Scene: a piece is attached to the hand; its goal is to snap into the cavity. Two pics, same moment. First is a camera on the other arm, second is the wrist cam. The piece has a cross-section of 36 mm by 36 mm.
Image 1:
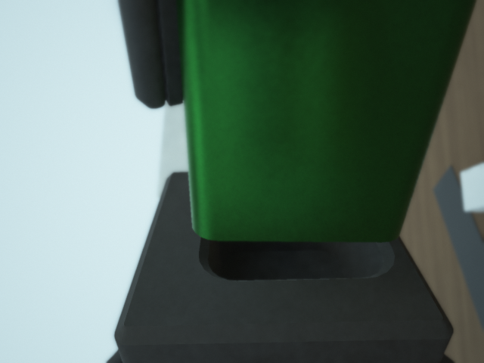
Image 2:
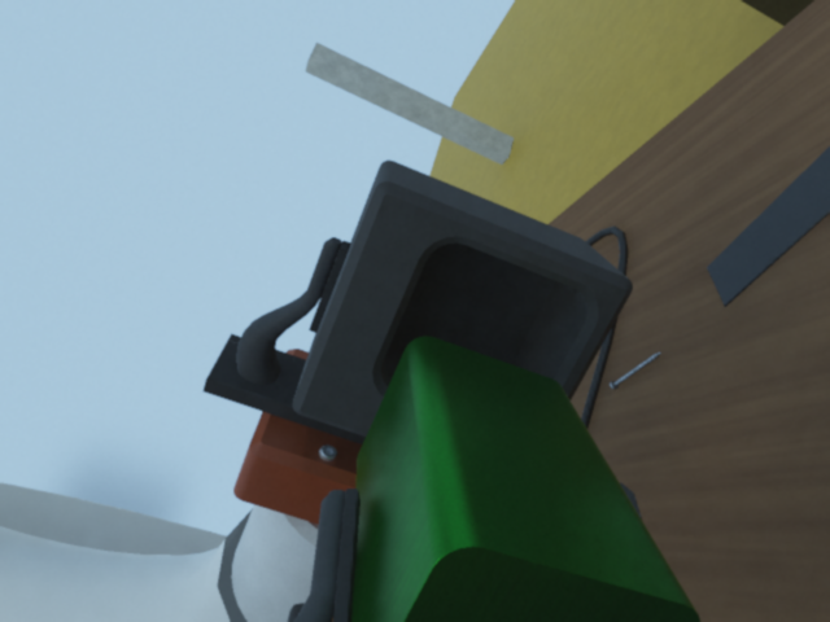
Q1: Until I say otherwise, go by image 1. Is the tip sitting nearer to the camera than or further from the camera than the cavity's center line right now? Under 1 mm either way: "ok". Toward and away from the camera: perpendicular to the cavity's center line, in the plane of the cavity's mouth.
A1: Nearer

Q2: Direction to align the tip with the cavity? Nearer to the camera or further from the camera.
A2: Further

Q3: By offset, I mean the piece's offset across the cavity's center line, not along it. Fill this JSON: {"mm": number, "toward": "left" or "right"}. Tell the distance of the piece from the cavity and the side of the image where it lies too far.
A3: {"mm": 0.6, "toward": "left"}

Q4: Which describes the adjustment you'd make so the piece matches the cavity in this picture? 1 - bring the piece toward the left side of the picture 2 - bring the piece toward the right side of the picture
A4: 2

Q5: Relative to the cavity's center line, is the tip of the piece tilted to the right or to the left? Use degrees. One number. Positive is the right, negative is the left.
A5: -3

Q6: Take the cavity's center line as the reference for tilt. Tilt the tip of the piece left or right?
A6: Right

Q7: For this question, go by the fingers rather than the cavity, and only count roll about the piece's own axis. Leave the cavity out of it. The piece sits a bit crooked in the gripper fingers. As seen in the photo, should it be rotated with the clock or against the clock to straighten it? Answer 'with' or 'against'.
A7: against

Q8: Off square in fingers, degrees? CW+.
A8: +25°

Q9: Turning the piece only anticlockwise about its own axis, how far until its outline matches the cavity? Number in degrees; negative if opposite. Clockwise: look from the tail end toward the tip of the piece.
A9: 0

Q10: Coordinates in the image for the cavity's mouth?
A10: (288, 215)

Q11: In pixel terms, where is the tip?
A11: (286, 182)

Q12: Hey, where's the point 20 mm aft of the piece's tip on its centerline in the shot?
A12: (296, 86)

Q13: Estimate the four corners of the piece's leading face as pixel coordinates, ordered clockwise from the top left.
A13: (206, 143), (350, 145), (409, 243), (188, 240)

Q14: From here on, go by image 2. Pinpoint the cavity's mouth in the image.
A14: (483, 345)

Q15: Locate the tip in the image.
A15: (459, 429)

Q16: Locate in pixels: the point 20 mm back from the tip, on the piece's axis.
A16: (473, 489)

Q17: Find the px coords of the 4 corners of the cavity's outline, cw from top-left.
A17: (438, 236), (600, 300), (523, 441), (372, 388)

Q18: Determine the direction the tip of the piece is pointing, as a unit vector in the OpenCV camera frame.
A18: [-0.06, -0.37, 0.93]

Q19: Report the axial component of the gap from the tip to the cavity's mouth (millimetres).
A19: 18.4

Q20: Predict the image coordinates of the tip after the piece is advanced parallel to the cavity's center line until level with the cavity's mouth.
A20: (451, 388)

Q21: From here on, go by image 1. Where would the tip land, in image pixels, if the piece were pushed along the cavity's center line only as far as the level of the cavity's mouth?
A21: (283, 249)

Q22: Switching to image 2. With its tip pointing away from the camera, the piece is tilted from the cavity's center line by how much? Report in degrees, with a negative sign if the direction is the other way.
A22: -2
